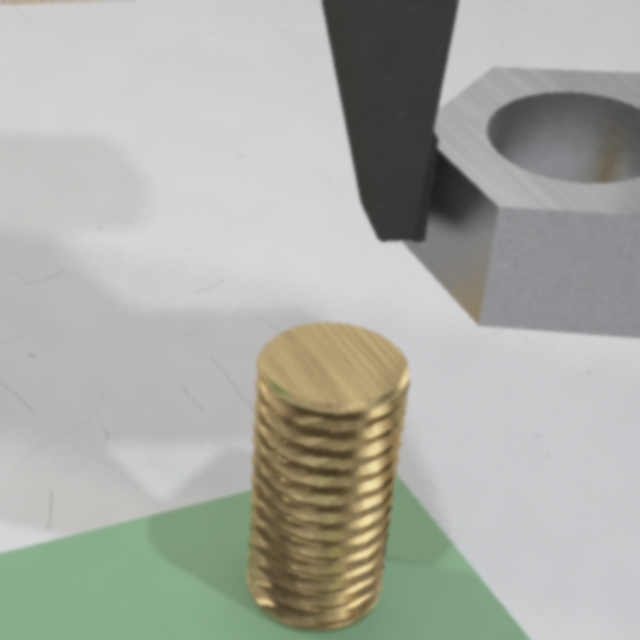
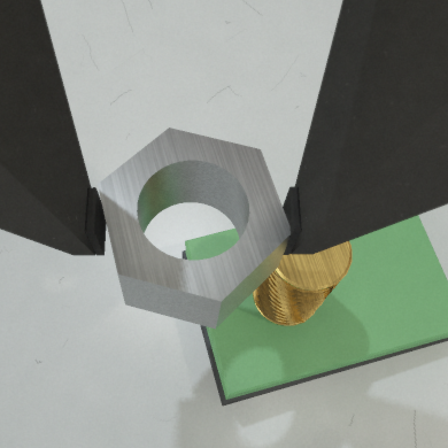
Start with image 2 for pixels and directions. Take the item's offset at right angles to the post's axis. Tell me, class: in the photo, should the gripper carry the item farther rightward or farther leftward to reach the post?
It should carry it farther rightward.

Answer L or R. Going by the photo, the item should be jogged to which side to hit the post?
R

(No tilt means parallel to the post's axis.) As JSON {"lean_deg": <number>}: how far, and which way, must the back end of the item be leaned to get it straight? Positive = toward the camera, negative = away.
{"lean_deg": 5}

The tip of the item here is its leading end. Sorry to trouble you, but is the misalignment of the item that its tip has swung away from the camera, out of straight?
No

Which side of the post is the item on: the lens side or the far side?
the lens side

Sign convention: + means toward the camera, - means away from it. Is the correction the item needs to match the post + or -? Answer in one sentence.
The correction is -.

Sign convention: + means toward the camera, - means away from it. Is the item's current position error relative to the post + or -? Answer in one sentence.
The error is +.
